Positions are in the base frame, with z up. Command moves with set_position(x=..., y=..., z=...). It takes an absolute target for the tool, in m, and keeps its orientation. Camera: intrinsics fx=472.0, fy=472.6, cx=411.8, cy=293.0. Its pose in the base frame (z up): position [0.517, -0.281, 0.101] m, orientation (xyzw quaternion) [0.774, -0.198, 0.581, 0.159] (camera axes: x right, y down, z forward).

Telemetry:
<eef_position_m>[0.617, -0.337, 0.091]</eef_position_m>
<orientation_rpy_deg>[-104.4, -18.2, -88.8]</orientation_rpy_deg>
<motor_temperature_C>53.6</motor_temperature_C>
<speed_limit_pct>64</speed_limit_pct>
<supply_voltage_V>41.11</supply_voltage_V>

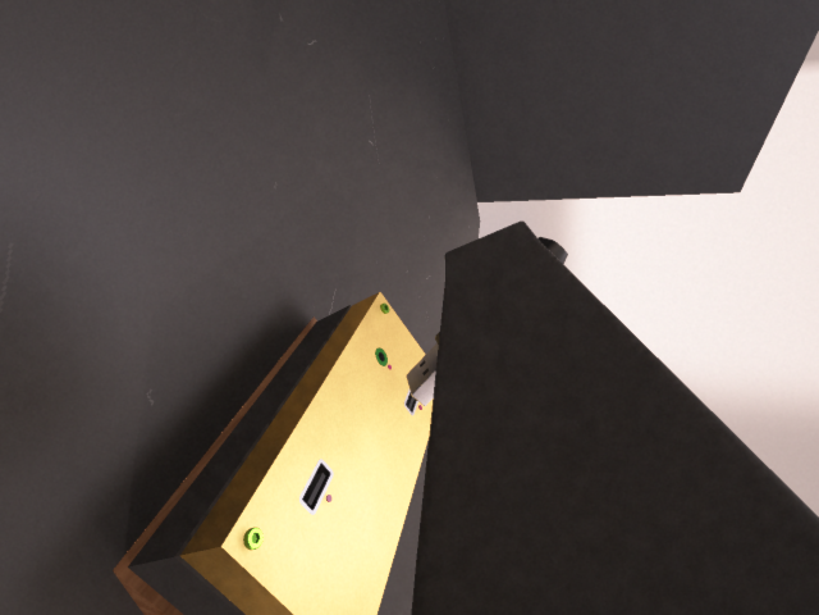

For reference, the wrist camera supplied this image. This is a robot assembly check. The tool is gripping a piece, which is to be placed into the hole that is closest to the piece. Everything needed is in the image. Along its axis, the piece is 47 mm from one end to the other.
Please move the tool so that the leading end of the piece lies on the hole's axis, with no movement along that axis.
set_position(x=0.608, y=-0.348, z=0.097)
